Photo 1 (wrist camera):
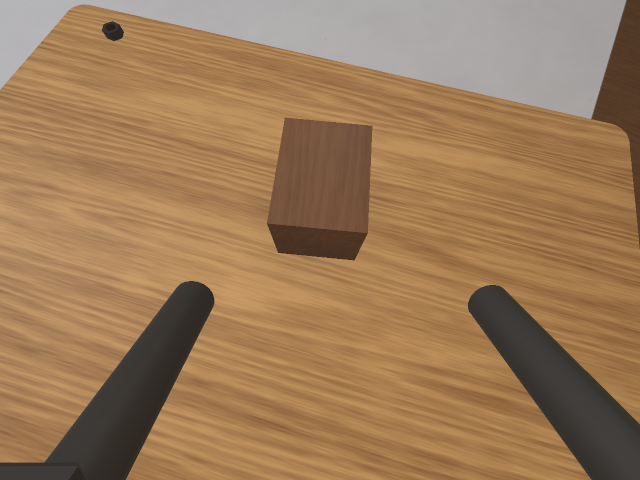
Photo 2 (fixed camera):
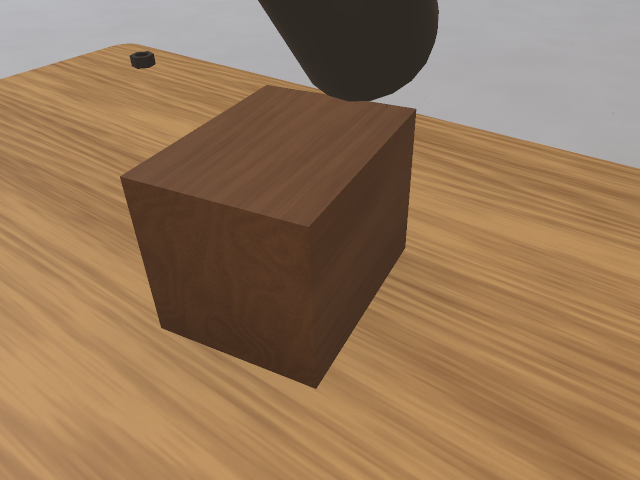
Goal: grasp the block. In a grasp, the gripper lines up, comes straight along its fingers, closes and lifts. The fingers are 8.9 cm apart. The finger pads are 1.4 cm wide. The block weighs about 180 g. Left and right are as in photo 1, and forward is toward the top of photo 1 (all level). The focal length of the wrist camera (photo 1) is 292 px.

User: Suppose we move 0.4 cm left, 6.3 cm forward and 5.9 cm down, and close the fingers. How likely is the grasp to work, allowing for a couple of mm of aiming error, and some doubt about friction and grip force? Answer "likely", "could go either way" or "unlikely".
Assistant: could go either way
